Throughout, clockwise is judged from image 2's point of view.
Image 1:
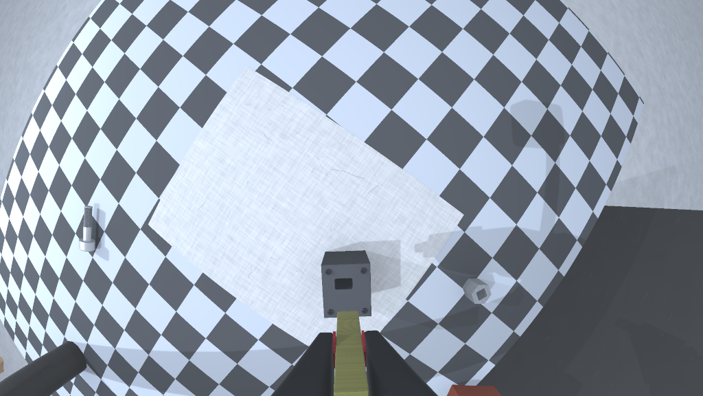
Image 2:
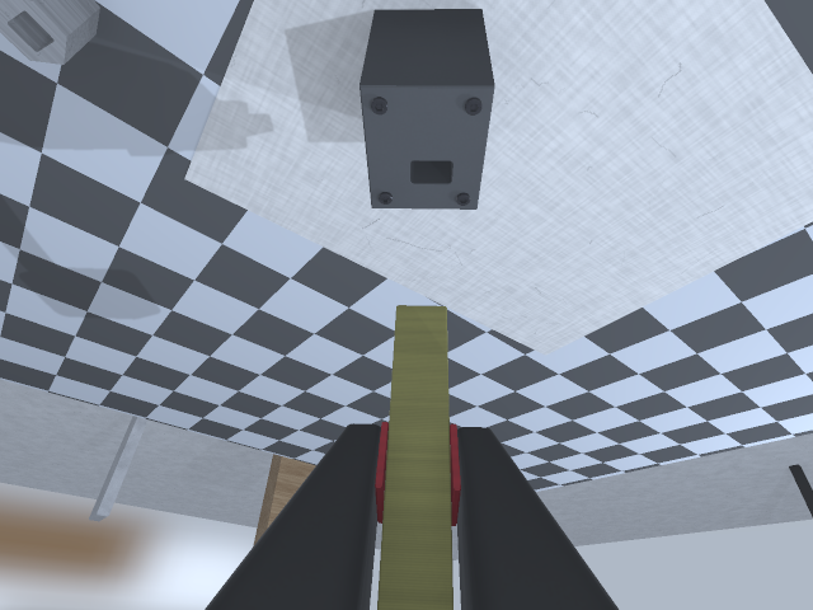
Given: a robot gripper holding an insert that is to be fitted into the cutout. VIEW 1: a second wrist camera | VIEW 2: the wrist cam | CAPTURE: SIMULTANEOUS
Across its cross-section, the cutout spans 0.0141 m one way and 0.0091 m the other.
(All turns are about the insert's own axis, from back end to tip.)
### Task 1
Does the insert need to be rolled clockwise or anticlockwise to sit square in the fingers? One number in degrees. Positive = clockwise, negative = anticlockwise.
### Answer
0
